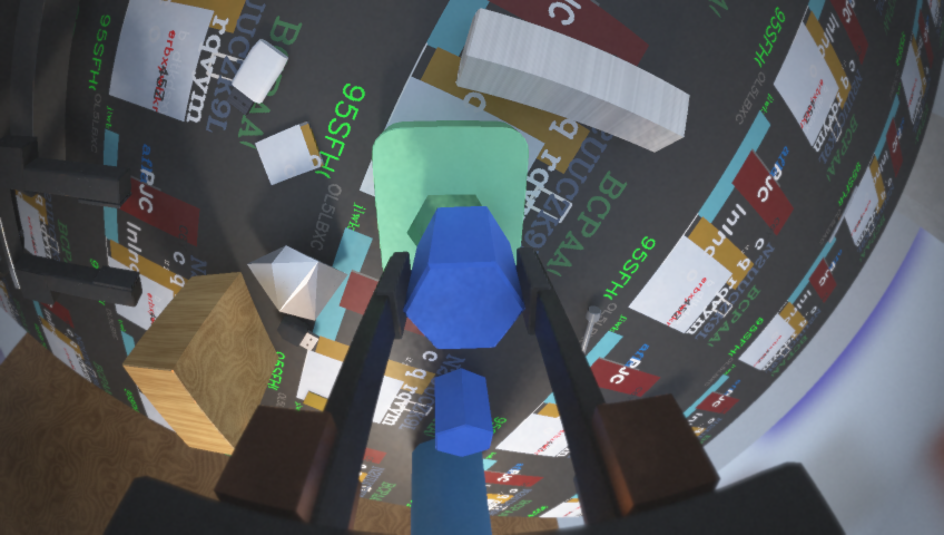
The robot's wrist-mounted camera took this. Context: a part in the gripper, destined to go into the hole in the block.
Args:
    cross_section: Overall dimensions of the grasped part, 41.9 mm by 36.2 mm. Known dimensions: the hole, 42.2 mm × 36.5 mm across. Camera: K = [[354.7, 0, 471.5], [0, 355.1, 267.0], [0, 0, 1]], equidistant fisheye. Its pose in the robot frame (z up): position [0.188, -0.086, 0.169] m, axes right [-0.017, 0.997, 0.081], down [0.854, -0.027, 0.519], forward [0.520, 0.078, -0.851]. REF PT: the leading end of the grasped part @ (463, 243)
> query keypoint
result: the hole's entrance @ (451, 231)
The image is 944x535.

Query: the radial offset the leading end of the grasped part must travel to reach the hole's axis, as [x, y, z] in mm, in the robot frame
[-2.3, -5.0, 0.0]
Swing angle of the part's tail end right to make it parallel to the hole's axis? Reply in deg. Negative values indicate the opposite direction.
3
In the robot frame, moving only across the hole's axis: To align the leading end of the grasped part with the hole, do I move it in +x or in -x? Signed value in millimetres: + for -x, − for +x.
2
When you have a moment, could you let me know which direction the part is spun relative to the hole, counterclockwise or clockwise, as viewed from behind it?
Counterclockwise
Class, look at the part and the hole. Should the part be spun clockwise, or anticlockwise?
clockwise
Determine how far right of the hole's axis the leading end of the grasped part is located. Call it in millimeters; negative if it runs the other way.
5
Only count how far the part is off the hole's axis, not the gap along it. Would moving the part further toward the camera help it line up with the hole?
Yes
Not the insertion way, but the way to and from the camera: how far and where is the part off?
3 mm too far from the camera
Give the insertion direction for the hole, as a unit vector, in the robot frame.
[0.00, 0.00, -1.00]
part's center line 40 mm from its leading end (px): (463, 295)
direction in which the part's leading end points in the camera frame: [-0.03, -0.52, 0.86]
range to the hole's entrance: 16.5 cm
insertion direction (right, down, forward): [-0.08, -0.52, 0.85]
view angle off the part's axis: 27°
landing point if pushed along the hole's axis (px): (462, 236)
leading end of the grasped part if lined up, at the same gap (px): (452, 238)
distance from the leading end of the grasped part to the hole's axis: 5 mm
